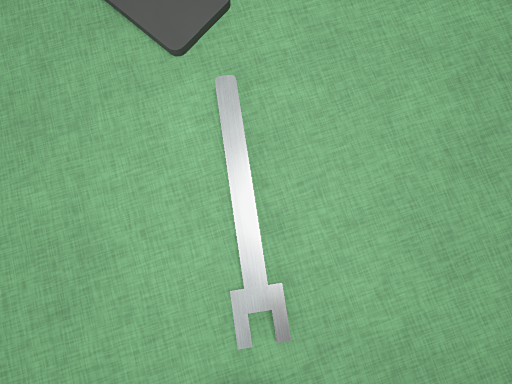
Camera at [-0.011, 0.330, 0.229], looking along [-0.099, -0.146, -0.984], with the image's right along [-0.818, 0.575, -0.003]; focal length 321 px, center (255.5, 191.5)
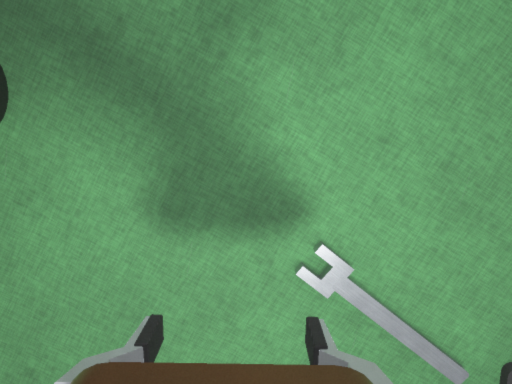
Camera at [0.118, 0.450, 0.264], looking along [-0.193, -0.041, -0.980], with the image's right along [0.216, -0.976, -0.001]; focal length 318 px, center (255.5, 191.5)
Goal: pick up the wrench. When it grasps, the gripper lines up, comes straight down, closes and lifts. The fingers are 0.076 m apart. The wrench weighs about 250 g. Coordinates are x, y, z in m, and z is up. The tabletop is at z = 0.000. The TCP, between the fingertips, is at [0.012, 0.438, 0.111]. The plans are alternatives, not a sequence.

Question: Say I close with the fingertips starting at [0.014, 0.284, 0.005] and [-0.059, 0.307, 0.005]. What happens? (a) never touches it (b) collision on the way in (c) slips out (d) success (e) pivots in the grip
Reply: d

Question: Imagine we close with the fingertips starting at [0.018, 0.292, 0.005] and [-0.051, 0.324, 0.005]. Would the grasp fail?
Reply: No

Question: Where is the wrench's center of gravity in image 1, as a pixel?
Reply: [245, 213]

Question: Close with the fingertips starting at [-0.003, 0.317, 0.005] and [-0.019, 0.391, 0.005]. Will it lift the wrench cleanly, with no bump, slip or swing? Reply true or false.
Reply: false

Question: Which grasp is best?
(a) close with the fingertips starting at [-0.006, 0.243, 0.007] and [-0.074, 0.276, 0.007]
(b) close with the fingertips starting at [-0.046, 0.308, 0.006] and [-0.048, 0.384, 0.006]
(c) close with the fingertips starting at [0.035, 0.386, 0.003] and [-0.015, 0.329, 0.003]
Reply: (a)
